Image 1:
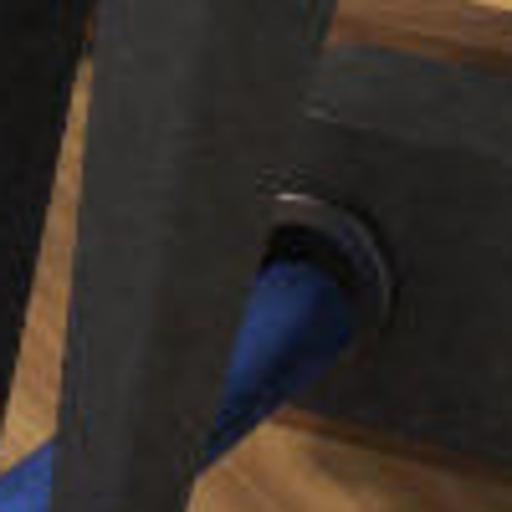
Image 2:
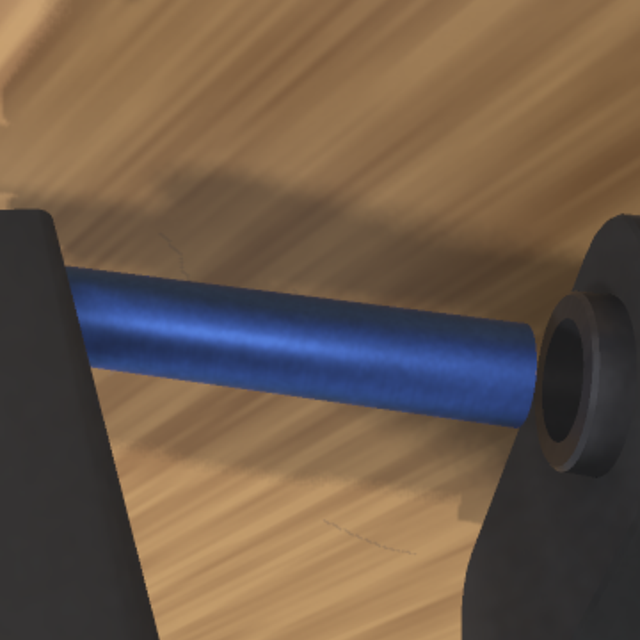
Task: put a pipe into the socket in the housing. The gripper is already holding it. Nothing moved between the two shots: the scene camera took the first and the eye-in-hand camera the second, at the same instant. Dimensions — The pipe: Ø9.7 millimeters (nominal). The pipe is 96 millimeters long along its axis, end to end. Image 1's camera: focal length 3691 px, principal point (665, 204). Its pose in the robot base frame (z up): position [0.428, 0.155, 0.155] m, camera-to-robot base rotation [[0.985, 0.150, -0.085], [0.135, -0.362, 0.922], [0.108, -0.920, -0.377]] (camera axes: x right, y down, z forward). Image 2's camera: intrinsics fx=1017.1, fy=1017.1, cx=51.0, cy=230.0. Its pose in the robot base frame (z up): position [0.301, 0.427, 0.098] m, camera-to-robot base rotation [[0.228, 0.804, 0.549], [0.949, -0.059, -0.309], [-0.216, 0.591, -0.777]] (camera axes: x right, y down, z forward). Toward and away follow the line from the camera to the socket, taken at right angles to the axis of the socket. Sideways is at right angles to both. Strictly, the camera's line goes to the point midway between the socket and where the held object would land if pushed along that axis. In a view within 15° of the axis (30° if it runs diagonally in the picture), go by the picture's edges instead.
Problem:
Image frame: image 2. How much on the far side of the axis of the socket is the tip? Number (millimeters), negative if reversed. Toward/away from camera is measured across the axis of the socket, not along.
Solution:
2.2

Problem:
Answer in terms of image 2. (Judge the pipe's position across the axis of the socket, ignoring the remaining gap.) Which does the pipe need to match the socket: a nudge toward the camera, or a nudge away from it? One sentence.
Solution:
It needs a nudge toward the camera.

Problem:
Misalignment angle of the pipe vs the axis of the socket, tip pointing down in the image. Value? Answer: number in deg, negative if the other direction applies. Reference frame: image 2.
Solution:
0.0

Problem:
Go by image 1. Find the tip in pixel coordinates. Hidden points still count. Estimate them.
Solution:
(301, 316)

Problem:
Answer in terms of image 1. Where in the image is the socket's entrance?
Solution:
(301, 284)

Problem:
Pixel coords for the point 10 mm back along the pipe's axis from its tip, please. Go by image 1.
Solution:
(249, 358)

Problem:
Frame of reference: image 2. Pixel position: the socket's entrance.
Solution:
(561, 379)

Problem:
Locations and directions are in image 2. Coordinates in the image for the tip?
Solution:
(520, 375)

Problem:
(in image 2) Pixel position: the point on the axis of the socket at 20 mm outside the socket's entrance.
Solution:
(331, 348)

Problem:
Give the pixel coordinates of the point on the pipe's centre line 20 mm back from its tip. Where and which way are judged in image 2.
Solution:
(297, 345)

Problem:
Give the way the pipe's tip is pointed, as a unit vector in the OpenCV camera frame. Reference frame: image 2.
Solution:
[0.98, 0.12, -0.18]

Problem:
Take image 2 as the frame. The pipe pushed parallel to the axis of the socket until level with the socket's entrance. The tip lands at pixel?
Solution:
(553, 380)

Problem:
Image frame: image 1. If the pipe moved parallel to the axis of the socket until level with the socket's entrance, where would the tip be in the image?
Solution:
(316, 304)

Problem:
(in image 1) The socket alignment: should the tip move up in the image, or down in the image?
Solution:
Up
